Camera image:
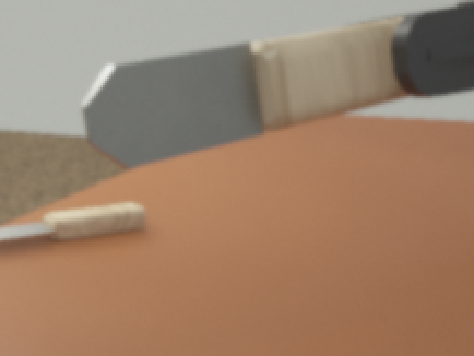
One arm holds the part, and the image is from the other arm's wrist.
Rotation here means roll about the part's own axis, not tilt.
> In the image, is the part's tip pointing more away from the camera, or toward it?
Toward
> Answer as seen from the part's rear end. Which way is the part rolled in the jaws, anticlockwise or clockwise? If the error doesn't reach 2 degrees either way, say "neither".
neither
